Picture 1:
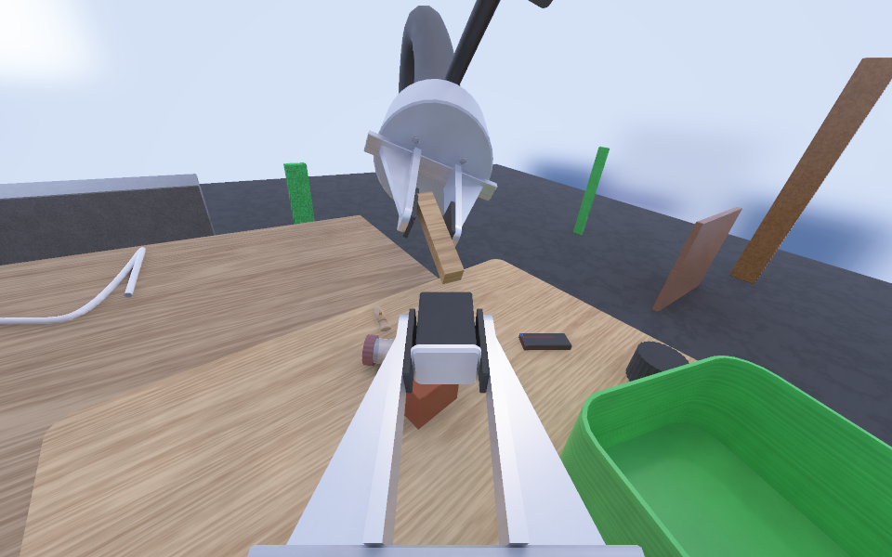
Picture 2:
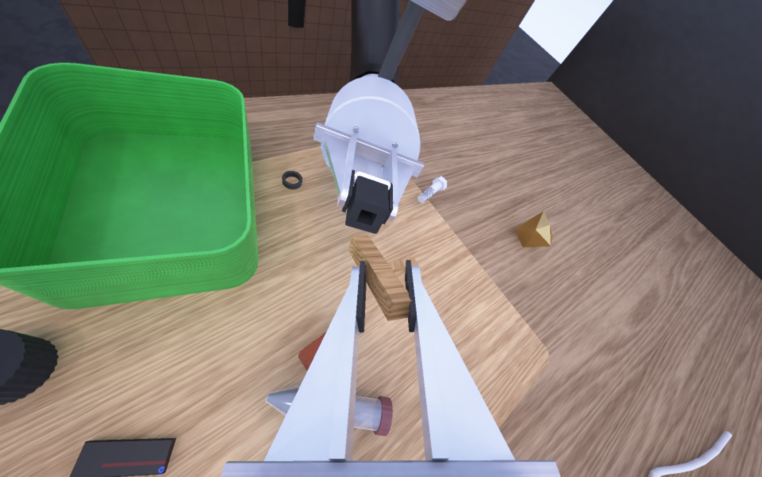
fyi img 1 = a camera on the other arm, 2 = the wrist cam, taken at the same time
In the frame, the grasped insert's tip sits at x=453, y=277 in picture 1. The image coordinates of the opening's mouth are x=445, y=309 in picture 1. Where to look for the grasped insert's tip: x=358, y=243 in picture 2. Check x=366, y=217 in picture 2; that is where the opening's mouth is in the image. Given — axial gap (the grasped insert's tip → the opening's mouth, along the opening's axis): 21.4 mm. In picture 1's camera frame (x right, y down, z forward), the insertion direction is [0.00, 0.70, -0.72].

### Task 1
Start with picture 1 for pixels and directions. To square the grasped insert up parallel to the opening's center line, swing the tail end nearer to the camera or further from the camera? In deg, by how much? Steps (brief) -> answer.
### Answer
Leading end at x=453, y=277
50 mm back along its center line: x=424, y=201
If it were straight, that would be at x=451, y=219
The difference has a component of 22.5 px nearer to the camera
At about 1.5 px/mm, that's 22.5 / 1.5 = 15.0 mm
Its tail end leans asin(15.0 / 50) = 17° that way, so its leading end points further from the camera
Final answer: 17 degrees further
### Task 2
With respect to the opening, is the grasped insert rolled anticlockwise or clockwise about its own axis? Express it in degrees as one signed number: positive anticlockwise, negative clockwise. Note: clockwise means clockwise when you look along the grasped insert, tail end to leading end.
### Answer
5
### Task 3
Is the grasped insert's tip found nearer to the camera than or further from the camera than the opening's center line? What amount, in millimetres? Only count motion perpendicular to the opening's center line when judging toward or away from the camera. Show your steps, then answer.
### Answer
Picture 1: leading end at x=453, y=277, opening at x=445, y=309
Picture 2: leading end at x=358, y=243, opening at x=366, y=217
Let g be the gap along the axis, d the offset away from picture 1's camera, and s the offset to the right in picture 1
s ≈ 3.5 mm
In picture 1 it looks 15.4 mm out along the axis: 0.76 g - 0.64 d + 0.01 s = 15.4
In picture 2 it looks 14.3 mm out along the axis: 0.65 g + 0.72 d - 0.24 s = 14.3
Solving: g = 21.5 mm, d = 1.6 mm
Final answer: 1.6 mm further
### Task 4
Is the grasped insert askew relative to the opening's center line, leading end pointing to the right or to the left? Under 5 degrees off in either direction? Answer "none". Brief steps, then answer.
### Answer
Leading end at x=453, y=277
50 mm back along its center line: x=424, y=201
If it were straight, that would be at x=451, y=219
The difference has a component of 26.7 px to the left
At about 1.73 px/mm, that's 26.7 / 1.73 = 15.4 mm
Its tail end leans asin(15.4 / 50) = 18° that way, so its leading end points to the right
Final answer: Right
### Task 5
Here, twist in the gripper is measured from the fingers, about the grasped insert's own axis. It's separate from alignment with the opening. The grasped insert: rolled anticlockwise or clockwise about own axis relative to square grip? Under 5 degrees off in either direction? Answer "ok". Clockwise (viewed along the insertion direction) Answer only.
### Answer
Clockwise
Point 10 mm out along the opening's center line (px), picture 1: x=445, y=292
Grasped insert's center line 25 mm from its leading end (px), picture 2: x=375, y=270
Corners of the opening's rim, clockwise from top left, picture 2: x=361, y=209, x=377, y=214, x=371, y=225, x=356, y=221
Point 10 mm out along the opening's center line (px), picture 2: x=366, y=228
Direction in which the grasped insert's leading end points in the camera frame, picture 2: [-0.40, -0.53, 0.75]
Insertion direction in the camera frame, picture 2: [0.00, -0.71, 0.71]
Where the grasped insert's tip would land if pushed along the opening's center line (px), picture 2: x=360, y=217
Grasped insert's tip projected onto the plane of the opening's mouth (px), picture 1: x=453, y=311
